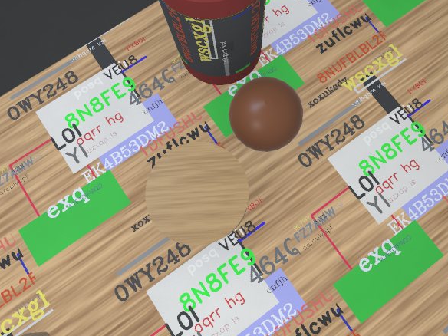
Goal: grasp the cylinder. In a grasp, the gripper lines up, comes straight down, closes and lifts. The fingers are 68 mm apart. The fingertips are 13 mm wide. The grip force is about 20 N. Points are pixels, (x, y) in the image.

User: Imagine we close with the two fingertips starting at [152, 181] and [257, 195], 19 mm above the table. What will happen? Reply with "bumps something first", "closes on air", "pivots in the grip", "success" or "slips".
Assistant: success
